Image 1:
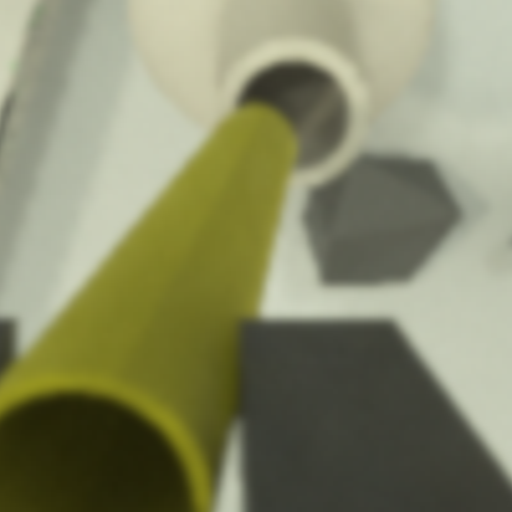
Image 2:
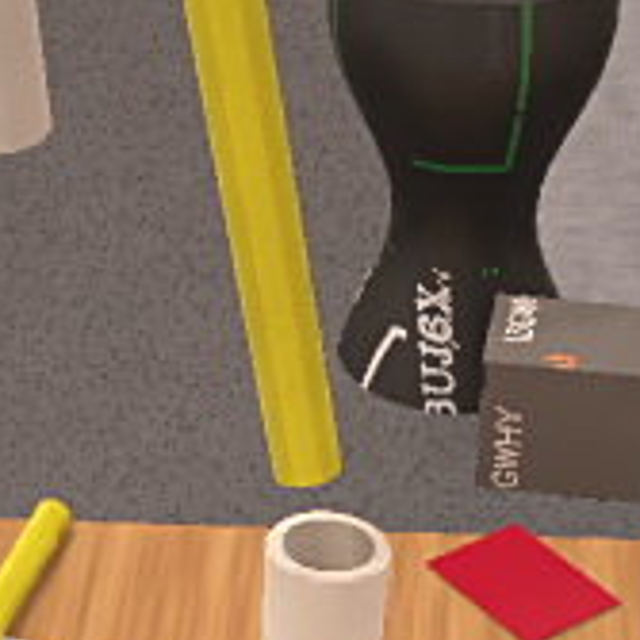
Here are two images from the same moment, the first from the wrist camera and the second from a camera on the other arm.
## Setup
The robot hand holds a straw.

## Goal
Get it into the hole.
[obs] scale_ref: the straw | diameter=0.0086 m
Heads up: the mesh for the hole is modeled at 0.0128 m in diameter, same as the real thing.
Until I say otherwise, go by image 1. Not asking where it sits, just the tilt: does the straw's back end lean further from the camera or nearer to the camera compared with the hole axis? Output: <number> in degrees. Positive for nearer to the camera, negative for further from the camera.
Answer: +15
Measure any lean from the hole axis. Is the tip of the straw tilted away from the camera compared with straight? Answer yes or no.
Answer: yes
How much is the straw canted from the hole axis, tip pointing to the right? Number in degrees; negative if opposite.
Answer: +2
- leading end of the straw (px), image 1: (253, 148)
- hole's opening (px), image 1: (292, 116)
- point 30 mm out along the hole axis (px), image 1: (301, 219)
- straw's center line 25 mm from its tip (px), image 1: (241, 173)
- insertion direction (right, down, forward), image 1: [0.01, -0.44, 0.90]
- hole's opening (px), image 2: (328, 544)
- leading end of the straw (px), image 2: (308, 472)
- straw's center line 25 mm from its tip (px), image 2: (272, 272)
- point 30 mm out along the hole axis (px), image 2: (343, 331)
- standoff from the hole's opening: 12.2 mm
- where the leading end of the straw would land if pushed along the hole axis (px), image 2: (303, 554)
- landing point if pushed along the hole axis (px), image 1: (252, 110)
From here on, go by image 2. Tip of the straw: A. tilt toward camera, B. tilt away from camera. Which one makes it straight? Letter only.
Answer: B
